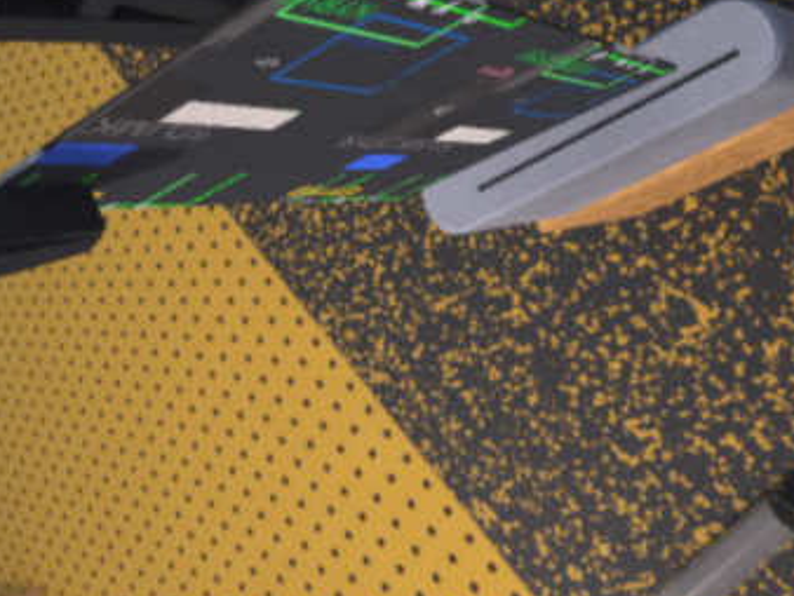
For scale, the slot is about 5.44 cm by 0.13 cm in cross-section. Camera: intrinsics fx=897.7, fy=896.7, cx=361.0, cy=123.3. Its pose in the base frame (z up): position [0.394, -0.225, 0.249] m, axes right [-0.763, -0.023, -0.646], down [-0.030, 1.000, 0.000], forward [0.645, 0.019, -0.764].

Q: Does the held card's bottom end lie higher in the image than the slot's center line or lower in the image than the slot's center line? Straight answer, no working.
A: lower
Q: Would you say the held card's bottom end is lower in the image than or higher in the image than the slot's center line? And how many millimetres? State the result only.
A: 2 mm lower
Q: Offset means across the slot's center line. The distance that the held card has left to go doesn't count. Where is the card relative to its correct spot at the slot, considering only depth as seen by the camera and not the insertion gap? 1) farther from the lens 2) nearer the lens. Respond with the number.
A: 1
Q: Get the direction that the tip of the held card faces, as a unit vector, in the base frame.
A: [0.08, 0.05, -1.00]
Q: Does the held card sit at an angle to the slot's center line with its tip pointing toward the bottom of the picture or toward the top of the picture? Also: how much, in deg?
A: 3 degrees down
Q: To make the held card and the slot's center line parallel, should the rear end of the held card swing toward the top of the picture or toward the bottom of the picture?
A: down
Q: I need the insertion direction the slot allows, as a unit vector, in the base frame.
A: [0.00, 0.00, -1.00]
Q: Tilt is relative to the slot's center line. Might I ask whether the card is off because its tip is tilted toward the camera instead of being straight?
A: No
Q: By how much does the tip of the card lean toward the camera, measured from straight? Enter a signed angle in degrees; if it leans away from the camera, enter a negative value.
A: -5°
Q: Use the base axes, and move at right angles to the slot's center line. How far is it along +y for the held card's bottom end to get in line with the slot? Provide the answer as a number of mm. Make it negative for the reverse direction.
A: -2
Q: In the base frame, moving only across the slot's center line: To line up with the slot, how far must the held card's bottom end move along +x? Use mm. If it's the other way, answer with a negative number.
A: -5
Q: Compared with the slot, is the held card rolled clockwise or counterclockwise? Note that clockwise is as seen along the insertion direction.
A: clockwise
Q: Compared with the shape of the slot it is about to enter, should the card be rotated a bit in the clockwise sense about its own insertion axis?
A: No
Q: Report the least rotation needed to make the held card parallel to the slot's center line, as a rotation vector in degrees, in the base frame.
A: [-3, 4, 0]
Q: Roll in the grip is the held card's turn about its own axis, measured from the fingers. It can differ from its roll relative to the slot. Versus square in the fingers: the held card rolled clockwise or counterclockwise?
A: clockwise
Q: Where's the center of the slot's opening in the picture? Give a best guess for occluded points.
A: [595, 127]
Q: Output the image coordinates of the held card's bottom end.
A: [526, 137]
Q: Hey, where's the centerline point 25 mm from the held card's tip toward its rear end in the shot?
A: [451, 131]
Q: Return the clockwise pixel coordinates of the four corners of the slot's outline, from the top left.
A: [480, 184], [730, 50], [734, 57], [483, 190]
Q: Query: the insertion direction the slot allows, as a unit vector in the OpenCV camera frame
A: [0.65, 0.00, 0.76]
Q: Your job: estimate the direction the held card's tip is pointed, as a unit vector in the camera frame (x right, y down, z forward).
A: [0.58, 0.05, 0.81]
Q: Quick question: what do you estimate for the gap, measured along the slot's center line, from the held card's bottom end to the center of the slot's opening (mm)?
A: 15
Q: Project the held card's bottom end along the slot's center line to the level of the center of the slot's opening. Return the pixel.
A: [568, 136]
